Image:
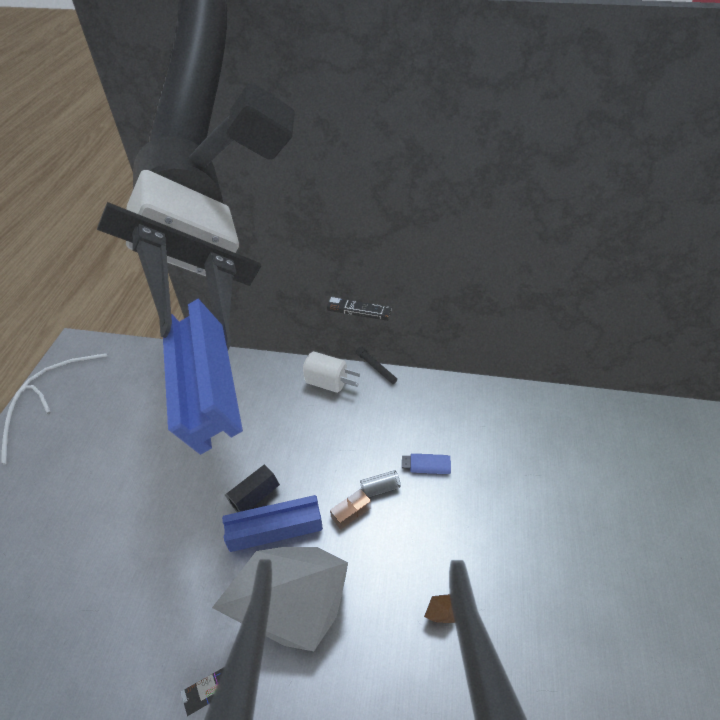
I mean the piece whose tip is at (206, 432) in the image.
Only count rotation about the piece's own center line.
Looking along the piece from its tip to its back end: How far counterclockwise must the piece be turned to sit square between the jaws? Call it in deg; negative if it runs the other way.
31

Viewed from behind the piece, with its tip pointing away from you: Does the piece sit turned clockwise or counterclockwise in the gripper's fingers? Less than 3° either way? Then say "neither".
counterclockwise
